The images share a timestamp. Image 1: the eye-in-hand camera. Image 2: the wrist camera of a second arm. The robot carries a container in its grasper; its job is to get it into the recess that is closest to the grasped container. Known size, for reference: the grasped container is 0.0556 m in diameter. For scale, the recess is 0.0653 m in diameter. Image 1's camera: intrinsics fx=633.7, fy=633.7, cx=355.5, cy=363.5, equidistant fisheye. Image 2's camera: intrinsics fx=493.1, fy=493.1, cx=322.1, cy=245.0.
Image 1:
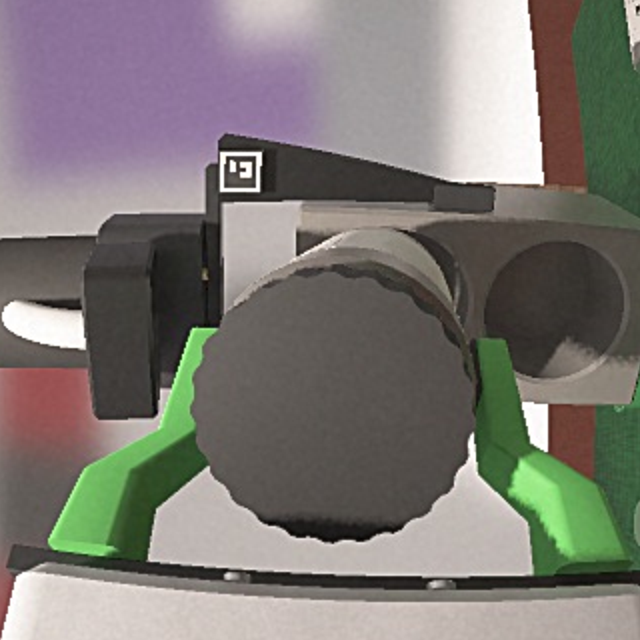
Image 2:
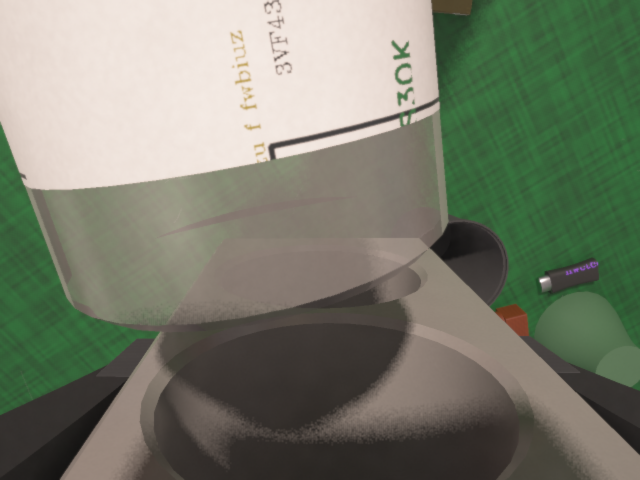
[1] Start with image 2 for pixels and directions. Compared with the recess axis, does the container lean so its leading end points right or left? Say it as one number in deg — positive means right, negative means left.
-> 10
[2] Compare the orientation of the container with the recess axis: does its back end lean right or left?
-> Left
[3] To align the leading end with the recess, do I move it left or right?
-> Right
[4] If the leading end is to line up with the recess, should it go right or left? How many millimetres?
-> 11.9 mm right
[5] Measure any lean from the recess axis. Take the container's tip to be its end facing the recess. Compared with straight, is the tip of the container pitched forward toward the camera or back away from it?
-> The tip is pitched back away from the camera.
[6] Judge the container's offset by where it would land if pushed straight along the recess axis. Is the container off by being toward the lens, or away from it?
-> Toward the lens, 9.5 mm.
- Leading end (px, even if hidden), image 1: (372, 301)
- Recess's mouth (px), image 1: (392, 305)
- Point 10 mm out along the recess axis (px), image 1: (393, 314)
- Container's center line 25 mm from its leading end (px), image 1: (368, 314)
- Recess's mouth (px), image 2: (335, 381)
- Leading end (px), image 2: (264, 245)
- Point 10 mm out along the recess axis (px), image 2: (335, 332)
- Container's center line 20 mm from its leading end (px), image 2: (235, 113)
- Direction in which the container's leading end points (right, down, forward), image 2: [0.16, 0.93, 0.33]
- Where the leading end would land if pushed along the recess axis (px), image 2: (268, 411)
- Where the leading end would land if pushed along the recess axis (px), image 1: (371, 277)
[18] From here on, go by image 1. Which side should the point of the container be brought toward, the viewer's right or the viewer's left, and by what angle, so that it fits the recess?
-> The viewer's left, 4°
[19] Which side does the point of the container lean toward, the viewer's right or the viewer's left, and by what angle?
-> The viewer's right, 4°
